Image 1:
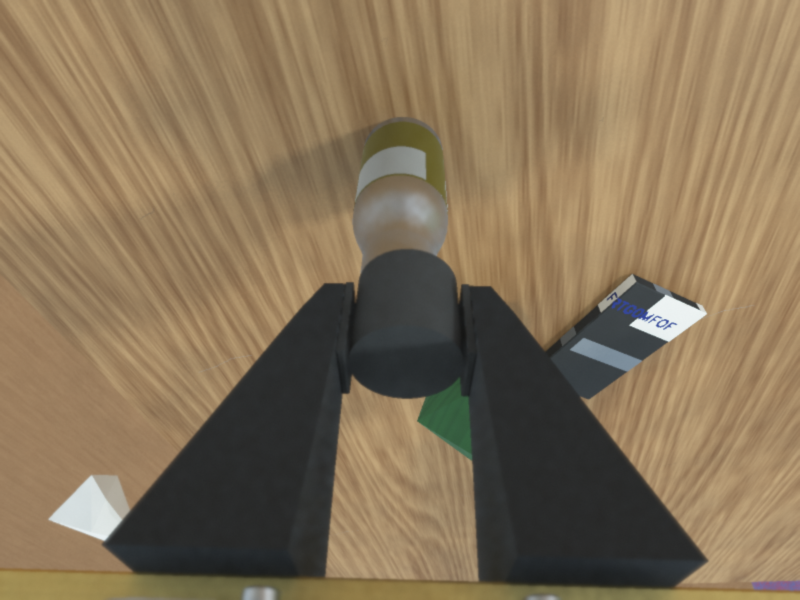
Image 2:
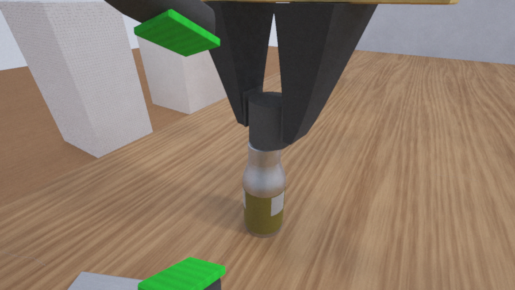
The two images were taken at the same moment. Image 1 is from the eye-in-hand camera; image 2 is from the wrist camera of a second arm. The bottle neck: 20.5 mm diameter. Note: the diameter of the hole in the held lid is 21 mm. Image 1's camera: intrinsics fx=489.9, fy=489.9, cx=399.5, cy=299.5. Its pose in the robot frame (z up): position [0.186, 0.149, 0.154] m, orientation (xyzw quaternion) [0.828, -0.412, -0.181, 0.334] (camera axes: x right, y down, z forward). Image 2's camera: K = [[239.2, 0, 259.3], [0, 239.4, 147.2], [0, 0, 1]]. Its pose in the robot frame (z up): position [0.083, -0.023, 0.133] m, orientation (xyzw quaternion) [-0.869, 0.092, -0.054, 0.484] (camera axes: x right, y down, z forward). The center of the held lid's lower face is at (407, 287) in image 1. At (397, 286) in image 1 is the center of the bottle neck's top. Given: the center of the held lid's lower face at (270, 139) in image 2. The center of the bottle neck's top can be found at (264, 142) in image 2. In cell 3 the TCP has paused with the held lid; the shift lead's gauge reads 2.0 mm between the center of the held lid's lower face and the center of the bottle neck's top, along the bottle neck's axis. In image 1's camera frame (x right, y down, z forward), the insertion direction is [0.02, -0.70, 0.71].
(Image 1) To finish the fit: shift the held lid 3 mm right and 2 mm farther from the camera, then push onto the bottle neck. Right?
Not yet. That move goes the wrong way. Shift the held lid 3 mm left and 2 mm farther from the camera. Then push it straight on.
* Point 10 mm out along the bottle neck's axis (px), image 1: (396, 314)
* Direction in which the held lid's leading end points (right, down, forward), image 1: [0.02, -0.69, 0.72]
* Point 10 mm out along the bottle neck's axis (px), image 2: (265, 127)
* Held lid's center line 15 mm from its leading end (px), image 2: (271, 116)
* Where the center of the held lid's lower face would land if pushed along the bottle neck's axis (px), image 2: (269, 142)
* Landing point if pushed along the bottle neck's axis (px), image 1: (407, 282)

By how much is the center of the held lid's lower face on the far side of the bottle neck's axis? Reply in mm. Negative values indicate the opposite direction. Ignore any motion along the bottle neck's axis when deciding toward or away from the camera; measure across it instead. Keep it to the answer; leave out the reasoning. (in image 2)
0
